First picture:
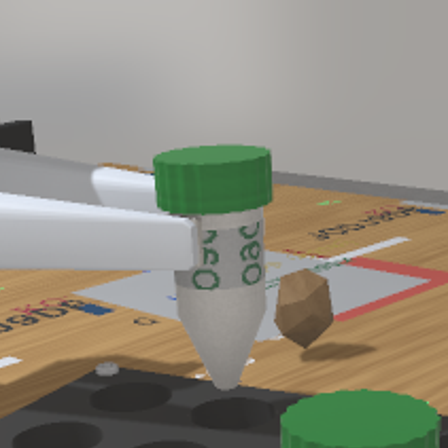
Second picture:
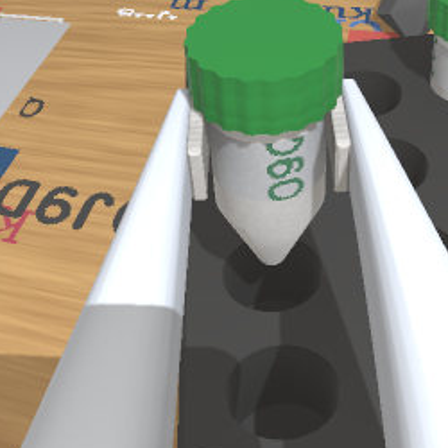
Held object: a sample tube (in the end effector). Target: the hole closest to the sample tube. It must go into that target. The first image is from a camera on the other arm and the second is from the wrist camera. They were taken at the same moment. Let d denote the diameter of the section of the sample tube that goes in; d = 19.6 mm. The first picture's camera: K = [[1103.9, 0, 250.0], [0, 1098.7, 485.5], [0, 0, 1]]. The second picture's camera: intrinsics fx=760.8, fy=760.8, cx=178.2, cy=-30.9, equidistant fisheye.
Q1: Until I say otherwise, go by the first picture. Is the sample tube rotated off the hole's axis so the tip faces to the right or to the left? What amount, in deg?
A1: 0 degrees
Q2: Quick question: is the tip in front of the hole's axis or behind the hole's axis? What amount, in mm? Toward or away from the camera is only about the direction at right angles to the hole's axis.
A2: behind, 1 mm
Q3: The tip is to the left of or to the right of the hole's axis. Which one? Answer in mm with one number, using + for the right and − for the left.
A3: -1
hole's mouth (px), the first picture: x=232, y=413
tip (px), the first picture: x=226, y=385
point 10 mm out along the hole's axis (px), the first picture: x=230, y=371
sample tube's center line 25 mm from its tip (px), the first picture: x=219, y=277
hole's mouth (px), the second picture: x=272, y=272
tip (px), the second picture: x=271, y=255
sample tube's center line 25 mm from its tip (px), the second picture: x=268, y=161
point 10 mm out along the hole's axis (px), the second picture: x=271, y=239
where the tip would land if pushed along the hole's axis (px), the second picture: x=272, y=276
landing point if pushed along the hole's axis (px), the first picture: x=228, y=412
